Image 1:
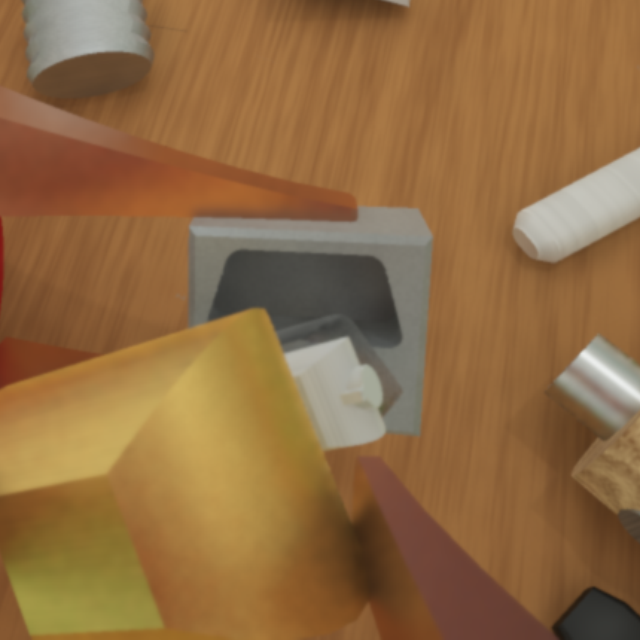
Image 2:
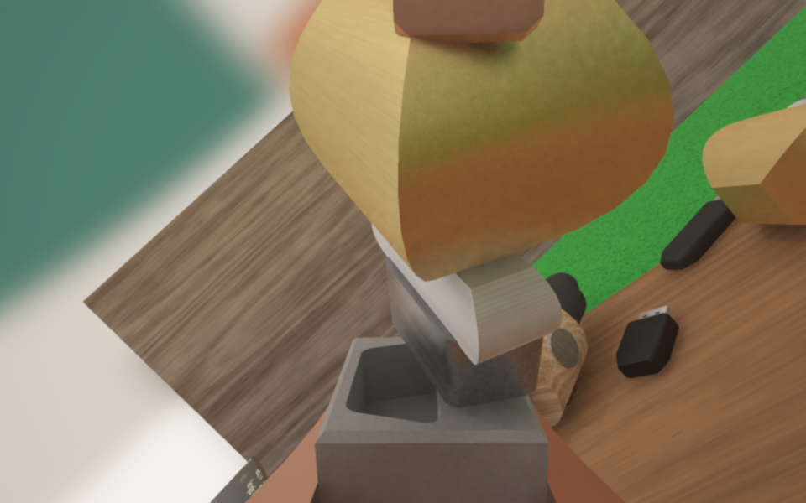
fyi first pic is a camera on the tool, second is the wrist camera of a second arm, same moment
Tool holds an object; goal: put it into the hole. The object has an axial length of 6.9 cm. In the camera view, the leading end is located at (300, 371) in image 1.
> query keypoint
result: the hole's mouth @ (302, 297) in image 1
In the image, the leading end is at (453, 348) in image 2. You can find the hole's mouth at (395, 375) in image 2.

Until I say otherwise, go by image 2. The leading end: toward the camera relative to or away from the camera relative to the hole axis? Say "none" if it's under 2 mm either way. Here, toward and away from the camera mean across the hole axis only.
none
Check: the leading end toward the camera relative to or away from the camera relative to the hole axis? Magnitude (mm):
Toward, 0.2 mm
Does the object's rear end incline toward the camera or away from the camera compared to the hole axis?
Toward
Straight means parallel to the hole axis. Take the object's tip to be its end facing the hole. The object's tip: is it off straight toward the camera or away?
Away, by 21.9°.
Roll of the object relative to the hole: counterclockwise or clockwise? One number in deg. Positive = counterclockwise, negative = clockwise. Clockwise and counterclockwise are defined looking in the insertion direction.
26.0
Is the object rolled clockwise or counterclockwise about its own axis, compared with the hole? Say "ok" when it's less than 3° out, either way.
Counterclockwise
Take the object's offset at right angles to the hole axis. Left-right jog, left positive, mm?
12.0 mm
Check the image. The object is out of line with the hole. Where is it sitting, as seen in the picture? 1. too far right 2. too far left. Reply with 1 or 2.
1
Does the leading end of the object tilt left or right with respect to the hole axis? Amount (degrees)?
Right, 1.5°
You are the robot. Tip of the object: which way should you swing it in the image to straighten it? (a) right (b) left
b
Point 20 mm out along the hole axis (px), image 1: (301, 336)
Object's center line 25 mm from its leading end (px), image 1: (237, 421)
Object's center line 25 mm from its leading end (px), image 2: (451, 247)
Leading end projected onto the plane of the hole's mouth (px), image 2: (453, 374)
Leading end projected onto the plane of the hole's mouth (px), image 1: (300, 358)
